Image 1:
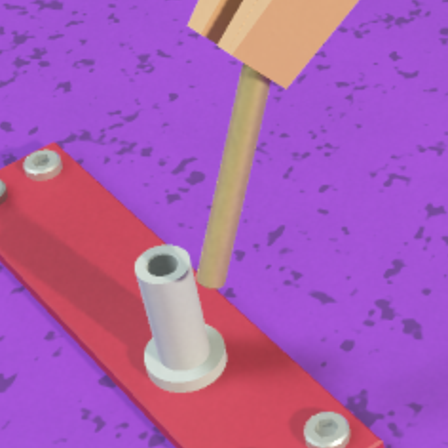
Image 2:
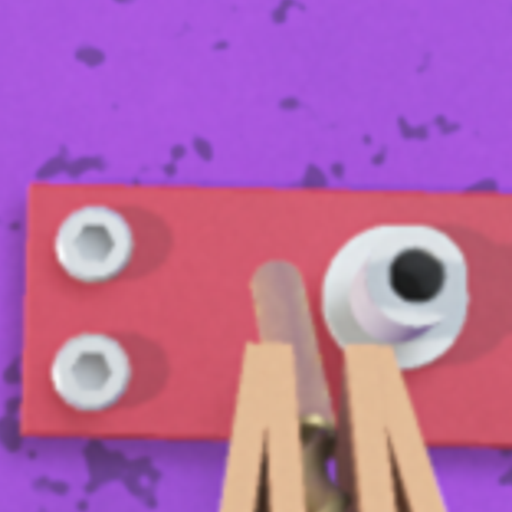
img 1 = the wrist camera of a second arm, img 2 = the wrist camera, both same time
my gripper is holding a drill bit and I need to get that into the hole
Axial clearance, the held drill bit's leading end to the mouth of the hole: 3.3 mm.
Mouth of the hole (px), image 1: [162, 264]
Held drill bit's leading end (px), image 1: [209, 283]
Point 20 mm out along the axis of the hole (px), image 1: [132, 143]
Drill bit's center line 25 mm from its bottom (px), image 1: [251, 95]
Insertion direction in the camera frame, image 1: [0.05, 0.69, 0.72]
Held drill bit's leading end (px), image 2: [276, 282]
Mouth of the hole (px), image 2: [416, 275]
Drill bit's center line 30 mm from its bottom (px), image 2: [310, 454]
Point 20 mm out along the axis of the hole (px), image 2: [446, 245]
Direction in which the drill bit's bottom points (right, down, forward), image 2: [0.01, -0.24, 0.97]
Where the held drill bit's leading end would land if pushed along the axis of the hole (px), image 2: [274, 287]
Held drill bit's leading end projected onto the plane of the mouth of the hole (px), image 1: [213, 301]
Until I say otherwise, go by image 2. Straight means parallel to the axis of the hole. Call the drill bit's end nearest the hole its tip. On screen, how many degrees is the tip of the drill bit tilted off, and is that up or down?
25°, up
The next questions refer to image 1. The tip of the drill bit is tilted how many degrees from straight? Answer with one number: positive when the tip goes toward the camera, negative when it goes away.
+13°
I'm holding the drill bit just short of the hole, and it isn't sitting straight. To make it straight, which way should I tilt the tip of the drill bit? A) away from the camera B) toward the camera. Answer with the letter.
A
